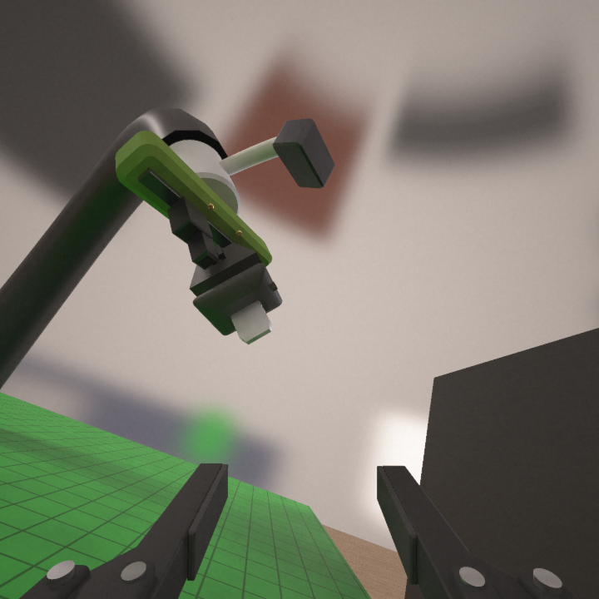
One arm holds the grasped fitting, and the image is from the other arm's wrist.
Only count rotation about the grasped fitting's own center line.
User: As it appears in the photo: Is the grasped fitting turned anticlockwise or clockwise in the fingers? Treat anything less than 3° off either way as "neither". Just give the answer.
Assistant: Clockwise
